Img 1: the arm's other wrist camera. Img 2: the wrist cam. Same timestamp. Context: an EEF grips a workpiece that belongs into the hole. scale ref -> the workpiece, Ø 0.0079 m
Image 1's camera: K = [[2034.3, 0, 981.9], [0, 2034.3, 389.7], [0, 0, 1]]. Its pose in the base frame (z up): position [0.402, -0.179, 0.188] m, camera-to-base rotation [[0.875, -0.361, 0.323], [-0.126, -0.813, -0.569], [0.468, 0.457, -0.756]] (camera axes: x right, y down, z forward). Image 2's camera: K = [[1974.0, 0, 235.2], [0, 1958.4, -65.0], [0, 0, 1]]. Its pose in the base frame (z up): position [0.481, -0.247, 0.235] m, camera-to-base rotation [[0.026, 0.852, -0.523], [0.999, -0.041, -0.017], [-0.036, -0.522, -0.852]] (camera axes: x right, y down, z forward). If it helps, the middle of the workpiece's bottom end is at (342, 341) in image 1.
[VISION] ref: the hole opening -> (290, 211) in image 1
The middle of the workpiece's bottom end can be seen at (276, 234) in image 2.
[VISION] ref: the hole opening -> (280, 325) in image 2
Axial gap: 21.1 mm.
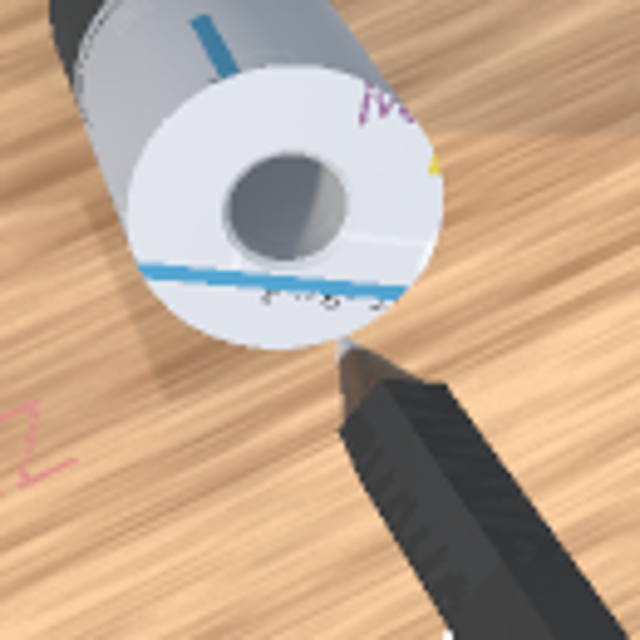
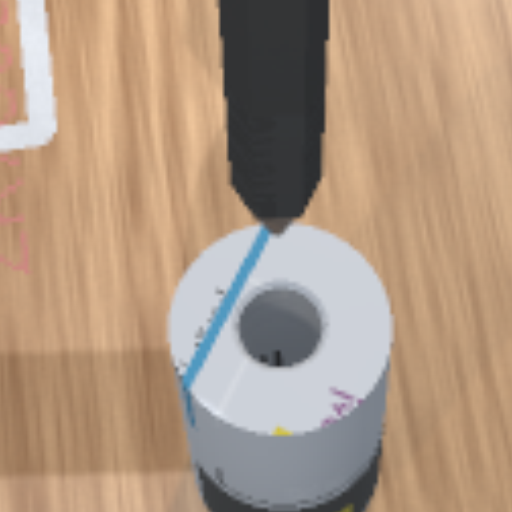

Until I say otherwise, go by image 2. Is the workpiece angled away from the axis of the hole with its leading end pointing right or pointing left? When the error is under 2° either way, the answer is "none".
none
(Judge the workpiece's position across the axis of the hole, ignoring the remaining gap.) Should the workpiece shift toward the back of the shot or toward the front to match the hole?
Toward the front
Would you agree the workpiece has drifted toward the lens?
No
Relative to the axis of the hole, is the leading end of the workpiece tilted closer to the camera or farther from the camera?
Farther
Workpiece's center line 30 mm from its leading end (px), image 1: (492, 569)
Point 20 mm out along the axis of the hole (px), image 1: (354, 329)
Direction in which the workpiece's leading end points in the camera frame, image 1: [-0.51, -0.43, 0.75]
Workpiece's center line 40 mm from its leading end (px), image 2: (274, 46)
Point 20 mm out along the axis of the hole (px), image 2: (276, 249)
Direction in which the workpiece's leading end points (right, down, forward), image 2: [0.02, 0.48, 0.88]
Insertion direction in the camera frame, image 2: [0.04, 0.52, 0.85]
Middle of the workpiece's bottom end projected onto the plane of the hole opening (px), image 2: (280, 315)
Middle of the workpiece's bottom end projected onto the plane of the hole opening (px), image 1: (276, 215)
